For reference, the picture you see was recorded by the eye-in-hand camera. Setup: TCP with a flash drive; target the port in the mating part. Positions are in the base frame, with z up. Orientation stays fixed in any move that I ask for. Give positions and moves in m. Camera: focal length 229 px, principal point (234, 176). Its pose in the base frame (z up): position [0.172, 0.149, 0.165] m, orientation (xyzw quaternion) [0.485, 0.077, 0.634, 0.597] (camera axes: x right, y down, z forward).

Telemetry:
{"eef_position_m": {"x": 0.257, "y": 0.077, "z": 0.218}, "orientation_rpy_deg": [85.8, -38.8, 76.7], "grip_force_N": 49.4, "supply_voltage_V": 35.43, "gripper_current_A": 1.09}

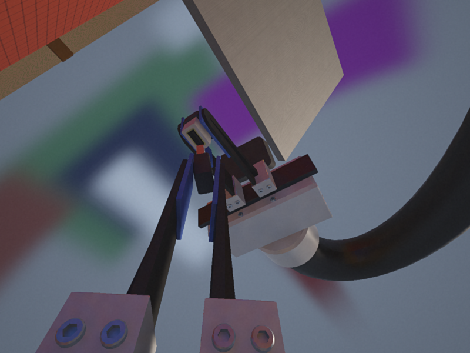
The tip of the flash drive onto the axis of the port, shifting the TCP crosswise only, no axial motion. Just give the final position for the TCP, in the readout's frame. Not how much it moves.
{"x": 0.256, "y": 0.074, "z": 0.213}

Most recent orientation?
[85.8, -38.8, 76.7]
